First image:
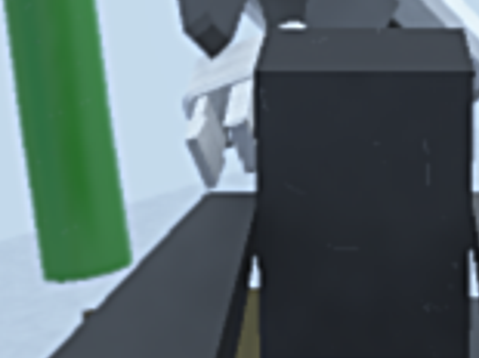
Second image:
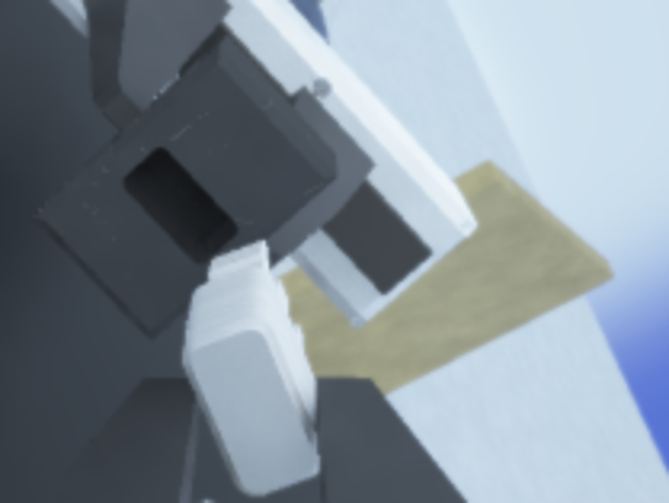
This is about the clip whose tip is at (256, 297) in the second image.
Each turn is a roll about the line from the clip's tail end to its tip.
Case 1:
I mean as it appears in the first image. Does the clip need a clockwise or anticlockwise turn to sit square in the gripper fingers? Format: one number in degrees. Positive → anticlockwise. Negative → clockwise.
21
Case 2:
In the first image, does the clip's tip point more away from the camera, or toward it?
toward
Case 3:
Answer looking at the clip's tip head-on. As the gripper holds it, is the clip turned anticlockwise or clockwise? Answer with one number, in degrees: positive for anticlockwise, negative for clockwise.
-21
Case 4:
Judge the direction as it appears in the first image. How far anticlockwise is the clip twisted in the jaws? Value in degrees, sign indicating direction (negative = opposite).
-21
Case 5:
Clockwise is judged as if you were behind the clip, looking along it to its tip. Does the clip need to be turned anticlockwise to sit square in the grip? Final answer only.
no
